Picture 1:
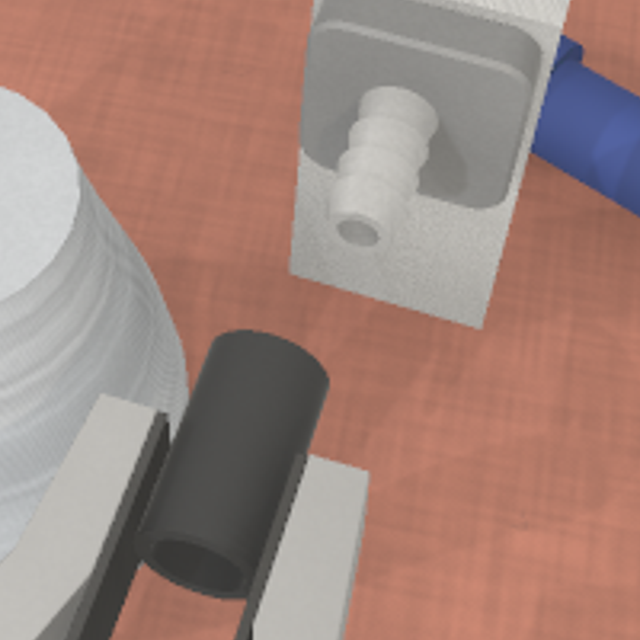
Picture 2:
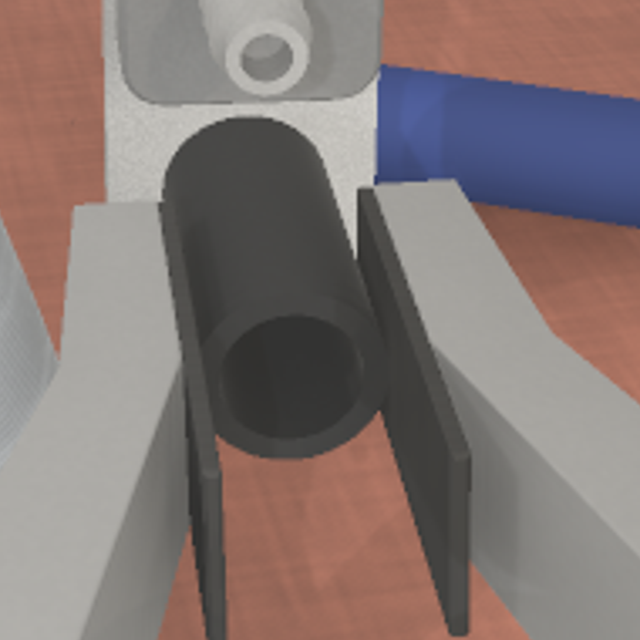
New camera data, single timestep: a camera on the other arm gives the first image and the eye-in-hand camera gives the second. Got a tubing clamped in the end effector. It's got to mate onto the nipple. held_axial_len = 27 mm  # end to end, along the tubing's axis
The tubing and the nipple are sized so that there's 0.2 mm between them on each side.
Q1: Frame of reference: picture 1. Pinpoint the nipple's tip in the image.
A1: (357, 233)

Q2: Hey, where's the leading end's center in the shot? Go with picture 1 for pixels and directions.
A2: (270, 365)

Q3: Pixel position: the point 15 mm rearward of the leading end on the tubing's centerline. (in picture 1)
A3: (230, 473)

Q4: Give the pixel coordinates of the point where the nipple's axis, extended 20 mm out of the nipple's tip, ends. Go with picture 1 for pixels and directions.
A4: (312, 364)

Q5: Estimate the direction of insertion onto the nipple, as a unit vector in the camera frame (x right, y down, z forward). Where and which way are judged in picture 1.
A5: [0.32, -0.73, 0.60]

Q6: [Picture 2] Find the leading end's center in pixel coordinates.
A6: (244, 188)

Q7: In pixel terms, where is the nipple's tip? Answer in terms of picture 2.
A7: (266, 58)

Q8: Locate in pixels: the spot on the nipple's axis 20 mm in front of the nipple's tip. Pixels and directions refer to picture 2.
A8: (298, 162)

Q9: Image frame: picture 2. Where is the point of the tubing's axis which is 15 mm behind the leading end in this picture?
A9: (269, 286)

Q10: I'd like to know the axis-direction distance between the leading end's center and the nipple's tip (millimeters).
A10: 20.8

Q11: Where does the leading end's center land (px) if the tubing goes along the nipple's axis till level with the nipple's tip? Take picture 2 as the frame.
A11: (217, 77)

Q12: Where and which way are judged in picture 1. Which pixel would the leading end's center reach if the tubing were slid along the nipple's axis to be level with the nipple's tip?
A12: (318, 231)

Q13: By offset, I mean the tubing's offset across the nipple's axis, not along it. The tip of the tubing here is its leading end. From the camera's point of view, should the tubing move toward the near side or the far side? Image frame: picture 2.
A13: Toward the near side.

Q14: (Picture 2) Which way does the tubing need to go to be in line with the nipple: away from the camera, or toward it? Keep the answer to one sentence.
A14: It needs to go toward the camera.

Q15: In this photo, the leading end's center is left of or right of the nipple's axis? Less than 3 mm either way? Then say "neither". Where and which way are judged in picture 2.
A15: left

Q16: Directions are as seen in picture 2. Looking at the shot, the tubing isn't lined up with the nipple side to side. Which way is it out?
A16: Left

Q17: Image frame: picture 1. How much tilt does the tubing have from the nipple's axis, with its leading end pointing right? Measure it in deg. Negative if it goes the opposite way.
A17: 0

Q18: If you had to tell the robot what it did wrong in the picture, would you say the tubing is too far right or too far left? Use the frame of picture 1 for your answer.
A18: I'd say it's too far left.

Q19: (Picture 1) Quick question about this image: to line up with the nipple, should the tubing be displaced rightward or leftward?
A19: It should be displaced rightward.
